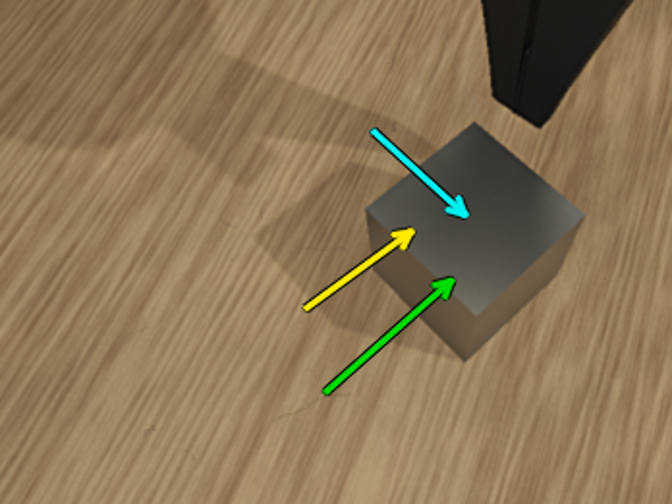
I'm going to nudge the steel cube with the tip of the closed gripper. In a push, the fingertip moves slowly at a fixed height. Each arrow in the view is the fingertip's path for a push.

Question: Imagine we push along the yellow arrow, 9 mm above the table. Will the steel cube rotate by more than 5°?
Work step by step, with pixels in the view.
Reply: The push goes from (306, 308) to (410, 231).
In the view, it goes mostly right.
The center of mass is at (469, 245). Projected to the push's height, it's at (467, 259).
The push's line passes above the center of mass.
Pushing right, above the center of mass, turns it clockwise.
Answer: Yes.
